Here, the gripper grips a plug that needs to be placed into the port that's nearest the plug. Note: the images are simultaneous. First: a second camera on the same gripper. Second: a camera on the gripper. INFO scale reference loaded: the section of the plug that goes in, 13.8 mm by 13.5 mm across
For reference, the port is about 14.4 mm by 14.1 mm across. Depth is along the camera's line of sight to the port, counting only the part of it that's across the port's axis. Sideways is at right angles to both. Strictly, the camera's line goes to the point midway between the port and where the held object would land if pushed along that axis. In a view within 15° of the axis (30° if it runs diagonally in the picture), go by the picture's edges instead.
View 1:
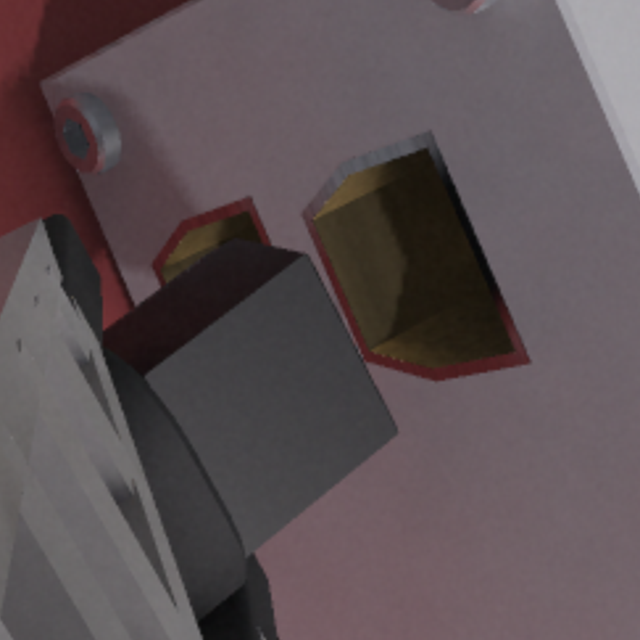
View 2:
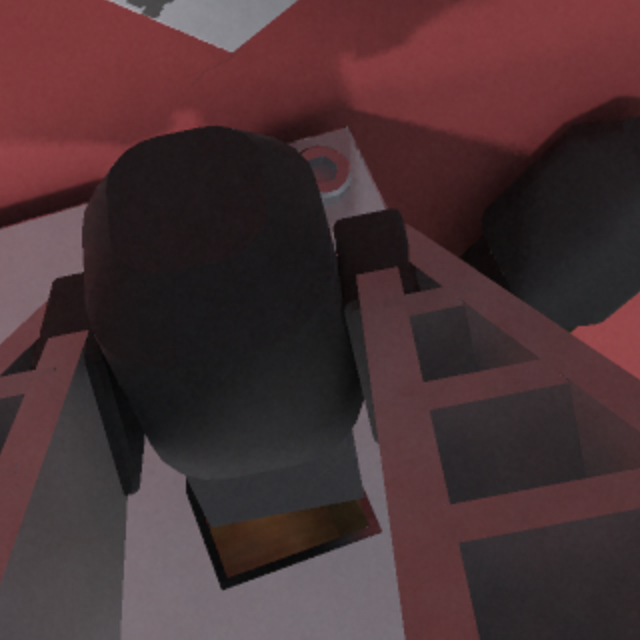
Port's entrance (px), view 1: (403, 268)
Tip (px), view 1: (295, 325)
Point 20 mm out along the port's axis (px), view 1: (172, 387)
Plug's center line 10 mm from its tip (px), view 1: (176, 417)
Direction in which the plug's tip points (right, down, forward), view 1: [0.77, -0.54, 0.33]
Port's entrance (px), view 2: (271, 480)
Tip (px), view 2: (277, 442)
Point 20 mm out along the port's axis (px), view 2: (287, 396)
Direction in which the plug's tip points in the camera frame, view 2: [0.19, 0.63, 0.75]
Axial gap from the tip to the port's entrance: 10 mm
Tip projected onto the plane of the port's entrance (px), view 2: (270, 480)
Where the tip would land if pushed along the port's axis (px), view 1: (404, 269)

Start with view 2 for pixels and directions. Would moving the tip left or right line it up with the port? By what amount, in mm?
0 mm

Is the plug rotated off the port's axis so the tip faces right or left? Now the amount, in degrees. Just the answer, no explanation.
Right, 15.2°

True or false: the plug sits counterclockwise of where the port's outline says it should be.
False.

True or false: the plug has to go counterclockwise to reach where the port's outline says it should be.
True.

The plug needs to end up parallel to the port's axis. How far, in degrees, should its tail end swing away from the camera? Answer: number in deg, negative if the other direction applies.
-3.3
